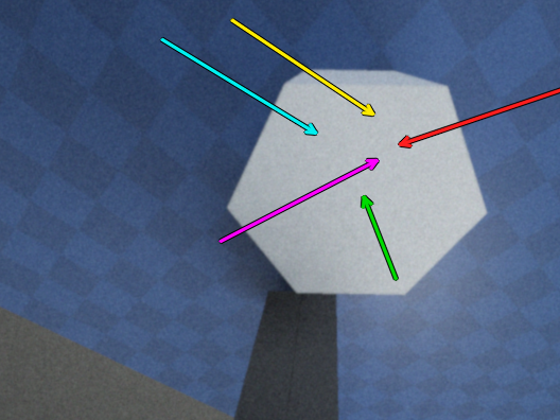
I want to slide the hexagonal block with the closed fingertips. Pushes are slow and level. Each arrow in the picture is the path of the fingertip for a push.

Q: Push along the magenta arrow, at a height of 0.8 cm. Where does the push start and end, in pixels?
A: From (220, 241) to (376, 160)

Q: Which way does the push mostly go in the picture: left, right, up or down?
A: right

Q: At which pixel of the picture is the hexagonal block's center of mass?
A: (350, 170)

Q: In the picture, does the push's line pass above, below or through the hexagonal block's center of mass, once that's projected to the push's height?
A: Below it

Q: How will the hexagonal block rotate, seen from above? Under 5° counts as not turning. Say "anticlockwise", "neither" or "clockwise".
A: anticlockwise
